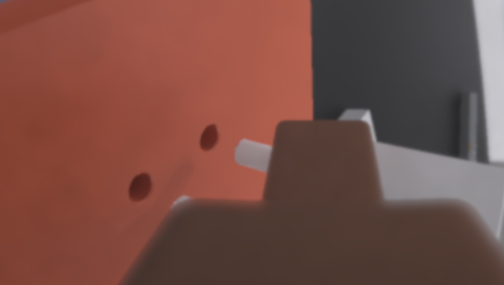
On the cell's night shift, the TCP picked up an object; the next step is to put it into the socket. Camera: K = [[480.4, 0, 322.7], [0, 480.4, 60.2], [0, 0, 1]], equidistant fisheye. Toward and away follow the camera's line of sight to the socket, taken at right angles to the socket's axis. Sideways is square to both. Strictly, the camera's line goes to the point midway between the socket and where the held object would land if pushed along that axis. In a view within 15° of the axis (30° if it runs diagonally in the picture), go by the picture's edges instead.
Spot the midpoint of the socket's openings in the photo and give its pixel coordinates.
(177, 162)
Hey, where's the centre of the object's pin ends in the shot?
(210, 178)
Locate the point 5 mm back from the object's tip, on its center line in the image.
(235, 186)
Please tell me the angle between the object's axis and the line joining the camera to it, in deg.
58
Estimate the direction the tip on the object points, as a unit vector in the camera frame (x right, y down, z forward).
[-0.91, -0.15, 0.38]
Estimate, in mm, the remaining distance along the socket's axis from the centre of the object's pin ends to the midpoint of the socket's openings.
8 mm
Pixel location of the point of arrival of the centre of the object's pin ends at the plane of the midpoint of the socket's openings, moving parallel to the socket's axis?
(177, 163)
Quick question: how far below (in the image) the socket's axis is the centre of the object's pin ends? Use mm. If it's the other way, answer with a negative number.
0
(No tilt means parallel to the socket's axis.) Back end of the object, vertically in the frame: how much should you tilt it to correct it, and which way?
4°, down
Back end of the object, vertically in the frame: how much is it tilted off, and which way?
4°, up
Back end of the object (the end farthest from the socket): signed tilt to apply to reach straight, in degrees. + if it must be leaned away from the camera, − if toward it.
-3°
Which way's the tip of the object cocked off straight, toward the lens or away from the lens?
Toward
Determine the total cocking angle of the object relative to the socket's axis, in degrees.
5
